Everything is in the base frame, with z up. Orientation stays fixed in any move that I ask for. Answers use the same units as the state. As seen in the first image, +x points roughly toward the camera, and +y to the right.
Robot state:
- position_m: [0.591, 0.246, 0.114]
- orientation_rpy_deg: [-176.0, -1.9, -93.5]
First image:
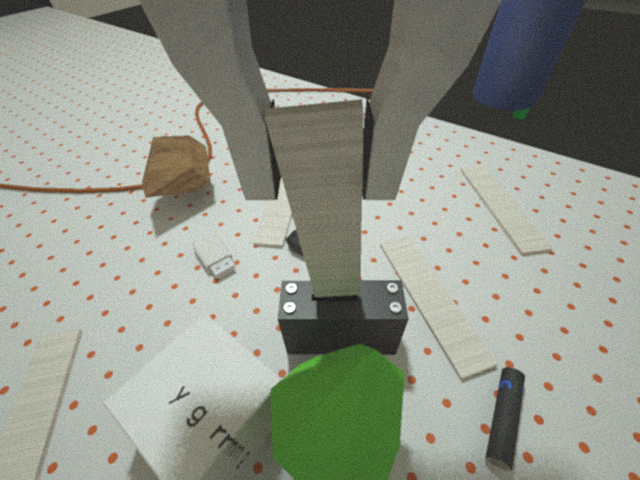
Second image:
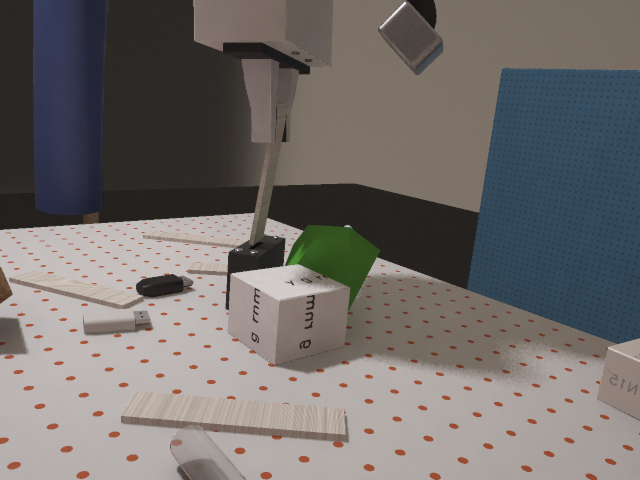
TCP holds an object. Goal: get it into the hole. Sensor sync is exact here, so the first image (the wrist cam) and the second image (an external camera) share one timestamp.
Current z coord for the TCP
0.114 m

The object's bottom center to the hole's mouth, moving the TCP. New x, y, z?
[0.592, 0.245, 0.111]
